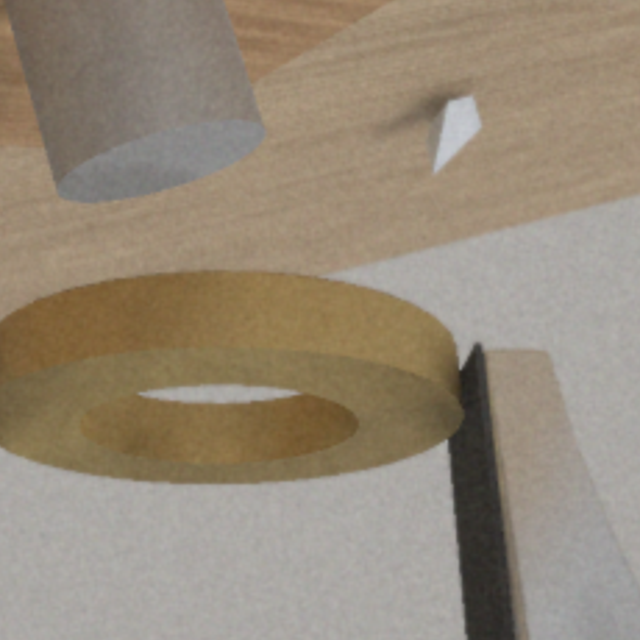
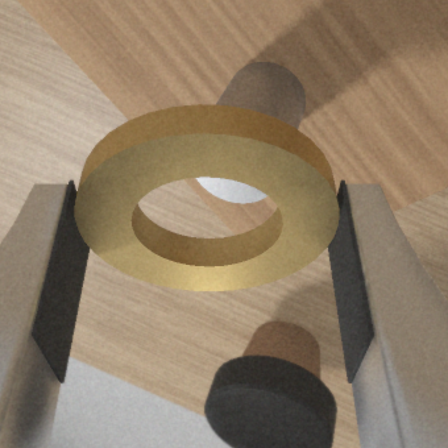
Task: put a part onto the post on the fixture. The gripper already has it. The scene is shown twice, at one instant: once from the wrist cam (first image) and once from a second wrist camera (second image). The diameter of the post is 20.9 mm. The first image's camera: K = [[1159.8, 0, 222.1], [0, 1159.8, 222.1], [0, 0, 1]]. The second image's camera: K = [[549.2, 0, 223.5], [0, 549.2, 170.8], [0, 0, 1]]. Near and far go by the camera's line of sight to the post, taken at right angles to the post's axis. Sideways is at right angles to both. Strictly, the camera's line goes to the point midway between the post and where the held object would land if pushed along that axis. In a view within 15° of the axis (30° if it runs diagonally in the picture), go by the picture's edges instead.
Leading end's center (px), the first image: (218, 362)
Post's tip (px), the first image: (162, 163)
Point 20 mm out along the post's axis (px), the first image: (222, 363)
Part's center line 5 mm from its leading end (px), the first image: (219, 412)
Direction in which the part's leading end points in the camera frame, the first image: [-0.01, -0.90, 0.44]
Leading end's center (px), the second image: (208, 197)
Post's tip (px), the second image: (234, 164)
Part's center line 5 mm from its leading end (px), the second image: (207, 219)
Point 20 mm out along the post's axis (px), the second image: (206, 221)
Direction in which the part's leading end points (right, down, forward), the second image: [0.00, -0.75, 0.66]
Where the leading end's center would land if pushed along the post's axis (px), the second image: (235, 143)
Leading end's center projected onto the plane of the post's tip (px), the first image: (163, 177)
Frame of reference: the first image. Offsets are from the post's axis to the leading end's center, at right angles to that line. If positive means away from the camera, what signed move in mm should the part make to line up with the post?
-5.3 mm
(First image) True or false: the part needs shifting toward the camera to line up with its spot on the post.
True
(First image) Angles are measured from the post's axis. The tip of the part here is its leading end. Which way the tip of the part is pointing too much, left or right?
It points too much to the right.
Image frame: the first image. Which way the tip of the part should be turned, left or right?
It should be turned to the left.
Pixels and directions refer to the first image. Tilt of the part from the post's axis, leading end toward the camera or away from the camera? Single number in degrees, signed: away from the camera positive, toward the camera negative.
+15
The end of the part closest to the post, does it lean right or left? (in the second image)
It leans left.
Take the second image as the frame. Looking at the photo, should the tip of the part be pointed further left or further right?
It should be pointed further right.
